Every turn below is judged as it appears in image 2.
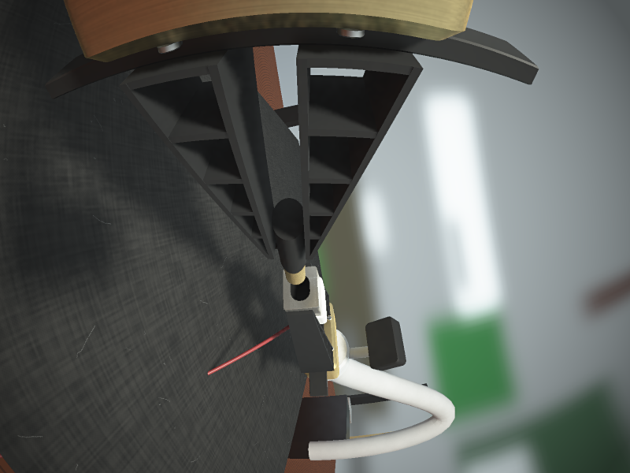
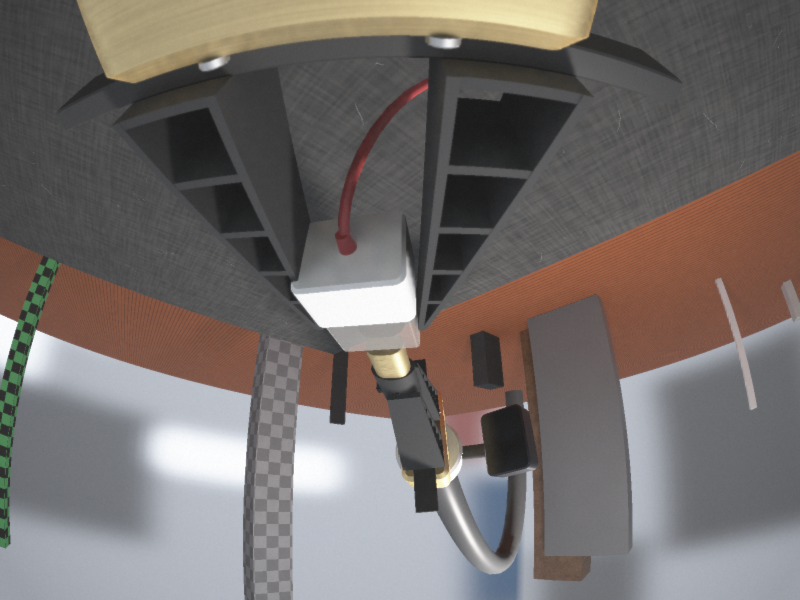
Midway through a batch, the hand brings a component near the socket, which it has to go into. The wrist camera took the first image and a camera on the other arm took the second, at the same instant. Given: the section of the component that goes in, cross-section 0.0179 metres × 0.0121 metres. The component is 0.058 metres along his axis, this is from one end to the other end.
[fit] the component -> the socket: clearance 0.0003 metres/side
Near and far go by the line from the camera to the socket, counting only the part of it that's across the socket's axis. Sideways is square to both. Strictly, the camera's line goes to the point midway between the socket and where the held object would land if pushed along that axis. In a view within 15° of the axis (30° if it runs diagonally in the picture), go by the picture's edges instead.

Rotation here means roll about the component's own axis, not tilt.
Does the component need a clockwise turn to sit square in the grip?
no
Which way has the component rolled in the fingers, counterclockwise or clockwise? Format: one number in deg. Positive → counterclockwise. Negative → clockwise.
-4
